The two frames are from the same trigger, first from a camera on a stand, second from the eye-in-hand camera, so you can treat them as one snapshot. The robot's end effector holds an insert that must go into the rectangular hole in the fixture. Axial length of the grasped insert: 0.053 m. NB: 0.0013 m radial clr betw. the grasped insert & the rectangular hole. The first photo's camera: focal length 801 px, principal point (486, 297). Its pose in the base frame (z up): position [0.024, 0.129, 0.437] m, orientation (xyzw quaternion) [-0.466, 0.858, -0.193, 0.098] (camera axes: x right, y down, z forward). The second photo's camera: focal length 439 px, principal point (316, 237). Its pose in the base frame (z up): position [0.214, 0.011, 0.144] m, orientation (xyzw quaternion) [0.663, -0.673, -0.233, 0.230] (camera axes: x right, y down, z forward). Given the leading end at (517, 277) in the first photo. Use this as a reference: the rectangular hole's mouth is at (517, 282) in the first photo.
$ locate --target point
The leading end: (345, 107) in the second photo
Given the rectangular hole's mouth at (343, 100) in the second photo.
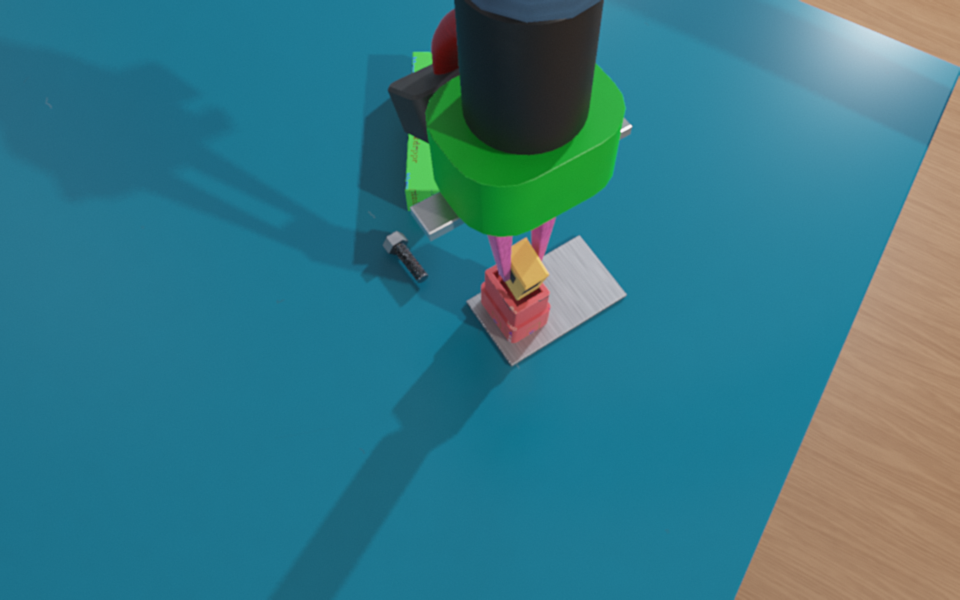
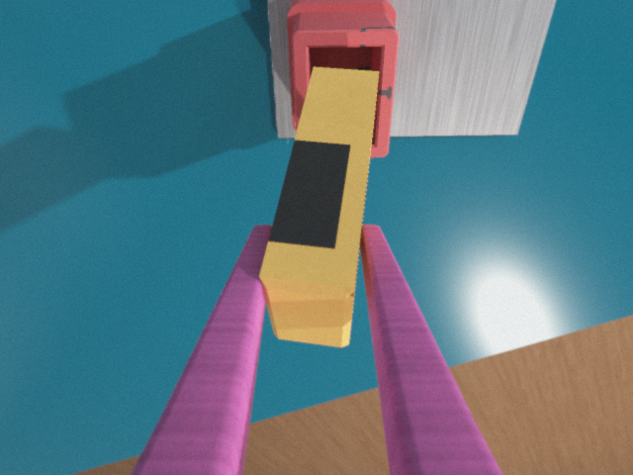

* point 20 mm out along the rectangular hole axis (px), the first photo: (519, 265)
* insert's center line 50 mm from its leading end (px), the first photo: (525, 264)
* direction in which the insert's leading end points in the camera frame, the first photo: [-0.04, 0.11, 0.99]
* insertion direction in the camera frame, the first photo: [-0.01, 0.42, 0.91]
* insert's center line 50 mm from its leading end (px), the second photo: (311, 302)
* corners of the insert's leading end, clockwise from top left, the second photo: (319, 68), (373, 72), (366, 140), (321, 136)
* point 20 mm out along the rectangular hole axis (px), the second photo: (348, 137)
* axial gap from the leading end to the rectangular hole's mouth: 5.2 mm
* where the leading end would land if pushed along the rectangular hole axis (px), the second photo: (343, 98)
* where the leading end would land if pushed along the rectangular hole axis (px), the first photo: (516, 281)
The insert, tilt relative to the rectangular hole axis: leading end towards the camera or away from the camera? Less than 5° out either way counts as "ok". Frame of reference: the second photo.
towards
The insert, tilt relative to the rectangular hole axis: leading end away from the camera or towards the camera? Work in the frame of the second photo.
towards
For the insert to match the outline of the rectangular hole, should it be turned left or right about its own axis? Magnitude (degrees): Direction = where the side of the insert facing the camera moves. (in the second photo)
left, 1°
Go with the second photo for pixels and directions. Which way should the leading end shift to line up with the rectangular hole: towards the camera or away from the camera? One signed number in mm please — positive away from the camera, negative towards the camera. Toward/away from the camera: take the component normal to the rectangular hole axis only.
+0.4
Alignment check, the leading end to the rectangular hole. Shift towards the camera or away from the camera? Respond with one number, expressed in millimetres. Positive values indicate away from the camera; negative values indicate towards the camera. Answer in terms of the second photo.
+0.4
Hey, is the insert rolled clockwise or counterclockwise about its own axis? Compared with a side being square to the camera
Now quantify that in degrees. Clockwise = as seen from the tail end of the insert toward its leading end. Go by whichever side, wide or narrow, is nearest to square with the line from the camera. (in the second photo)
counterclockwise, 6°
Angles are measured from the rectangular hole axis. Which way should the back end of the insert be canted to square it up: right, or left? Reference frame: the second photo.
It should be canted right.
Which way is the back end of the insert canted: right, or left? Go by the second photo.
It's canted left.
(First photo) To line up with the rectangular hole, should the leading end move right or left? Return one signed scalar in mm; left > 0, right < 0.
-0.2
